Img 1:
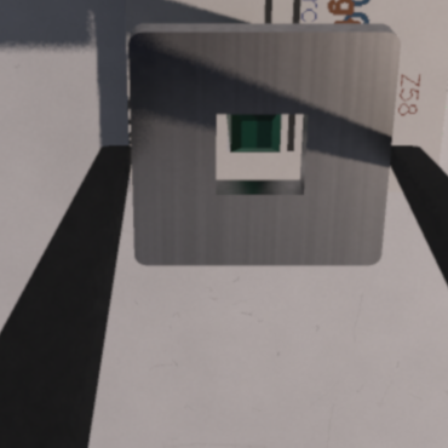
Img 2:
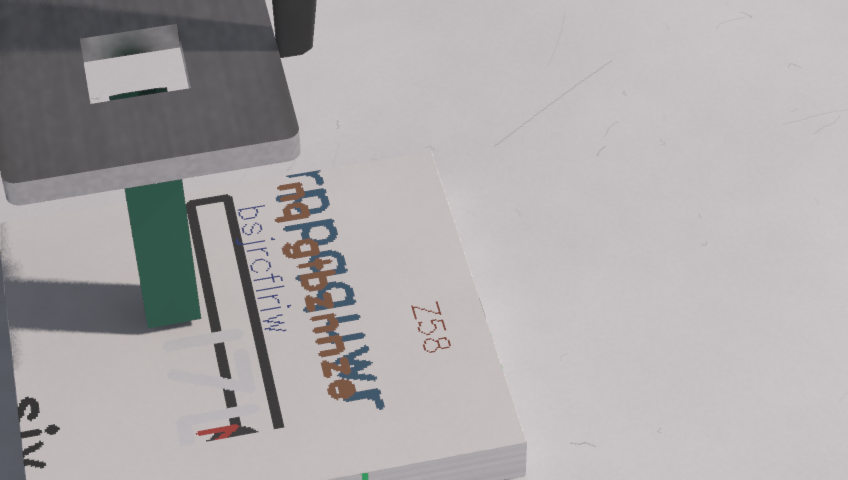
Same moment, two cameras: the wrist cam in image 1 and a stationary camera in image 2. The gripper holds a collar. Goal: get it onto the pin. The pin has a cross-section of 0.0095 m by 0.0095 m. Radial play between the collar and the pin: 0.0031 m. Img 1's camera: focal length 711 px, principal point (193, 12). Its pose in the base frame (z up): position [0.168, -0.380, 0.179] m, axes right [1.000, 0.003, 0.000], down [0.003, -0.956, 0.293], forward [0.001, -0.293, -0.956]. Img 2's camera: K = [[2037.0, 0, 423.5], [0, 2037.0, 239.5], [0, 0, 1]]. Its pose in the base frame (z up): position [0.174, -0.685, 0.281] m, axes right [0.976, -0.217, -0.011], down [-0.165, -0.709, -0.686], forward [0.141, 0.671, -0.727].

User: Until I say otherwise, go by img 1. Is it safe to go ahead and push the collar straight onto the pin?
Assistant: Yes. It's lined up and straight, so slide it straight on.
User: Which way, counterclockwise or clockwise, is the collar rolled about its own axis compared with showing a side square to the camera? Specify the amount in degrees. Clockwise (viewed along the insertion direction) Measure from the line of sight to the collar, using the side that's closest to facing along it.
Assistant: clockwise, 11°
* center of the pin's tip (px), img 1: (256, 134)
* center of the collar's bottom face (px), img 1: (258, 141)
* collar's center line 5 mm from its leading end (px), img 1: (261, 155)
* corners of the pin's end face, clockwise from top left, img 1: (241, 120), (272, 120), (271, 148), (241, 148)
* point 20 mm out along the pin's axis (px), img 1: (267, 192)
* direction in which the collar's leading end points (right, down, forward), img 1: [0.00, -0.29, 0.96]
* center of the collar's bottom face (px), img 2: (138, 86)
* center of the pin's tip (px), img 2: (140, 102)
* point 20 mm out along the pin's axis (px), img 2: (125, 5)
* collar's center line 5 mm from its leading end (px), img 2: (134, 63)
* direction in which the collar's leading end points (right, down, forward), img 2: [0.01, 0.69, 0.73]
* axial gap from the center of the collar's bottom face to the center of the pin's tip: 3 mm
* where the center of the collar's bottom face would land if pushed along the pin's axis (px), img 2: (140, 101)
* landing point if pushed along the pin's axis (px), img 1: (257, 133)
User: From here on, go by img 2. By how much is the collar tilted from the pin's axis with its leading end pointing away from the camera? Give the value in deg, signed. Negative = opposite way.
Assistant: 0
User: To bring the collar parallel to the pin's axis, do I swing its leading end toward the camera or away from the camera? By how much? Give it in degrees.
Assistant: 0°
